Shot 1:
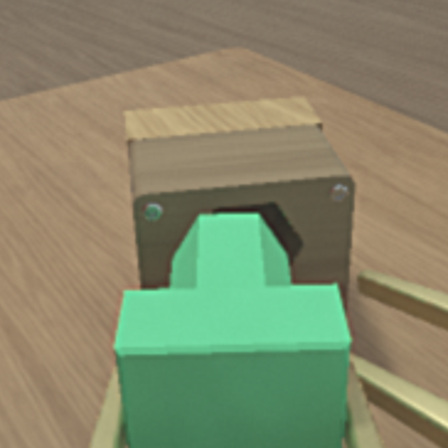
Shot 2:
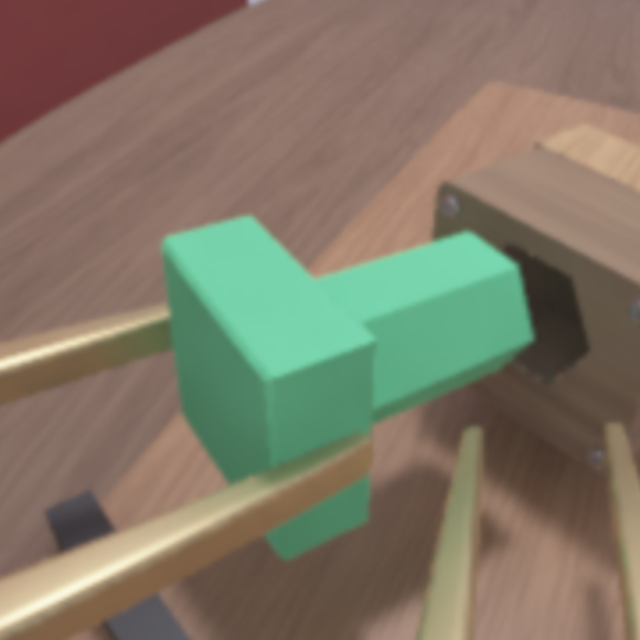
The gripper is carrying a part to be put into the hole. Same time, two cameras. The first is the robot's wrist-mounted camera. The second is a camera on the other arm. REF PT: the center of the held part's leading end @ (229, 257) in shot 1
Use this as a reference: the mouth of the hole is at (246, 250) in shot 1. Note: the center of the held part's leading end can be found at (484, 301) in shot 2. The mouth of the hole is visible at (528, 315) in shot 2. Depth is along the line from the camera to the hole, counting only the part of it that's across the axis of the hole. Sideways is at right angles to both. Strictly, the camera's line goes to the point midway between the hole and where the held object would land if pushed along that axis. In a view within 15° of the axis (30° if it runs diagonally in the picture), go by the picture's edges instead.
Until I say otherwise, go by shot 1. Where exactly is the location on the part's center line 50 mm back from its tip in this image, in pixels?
(233, 378)
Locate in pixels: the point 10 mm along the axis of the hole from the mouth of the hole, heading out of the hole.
(252, 269)
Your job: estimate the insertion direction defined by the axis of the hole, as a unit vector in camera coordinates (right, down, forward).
[-0.15, -0.47, 0.87]
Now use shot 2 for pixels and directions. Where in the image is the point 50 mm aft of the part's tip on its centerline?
(290, 374)
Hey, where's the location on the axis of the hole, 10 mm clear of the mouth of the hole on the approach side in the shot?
(501, 332)
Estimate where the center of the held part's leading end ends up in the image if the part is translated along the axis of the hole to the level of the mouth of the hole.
(510, 287)
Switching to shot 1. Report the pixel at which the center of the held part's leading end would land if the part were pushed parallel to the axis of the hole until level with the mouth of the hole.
(225, 239)
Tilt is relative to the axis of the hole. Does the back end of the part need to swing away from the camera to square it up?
Yes
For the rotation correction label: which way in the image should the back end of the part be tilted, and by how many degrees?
Right, 8°
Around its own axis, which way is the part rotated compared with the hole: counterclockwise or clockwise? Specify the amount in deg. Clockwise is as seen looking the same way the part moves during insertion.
0 degrees
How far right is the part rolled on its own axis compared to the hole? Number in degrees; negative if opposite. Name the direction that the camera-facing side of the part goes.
0
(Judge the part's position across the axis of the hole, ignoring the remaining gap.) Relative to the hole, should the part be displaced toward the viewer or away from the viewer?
Away from the viewer
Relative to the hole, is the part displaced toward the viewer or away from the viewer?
Toward the viewer
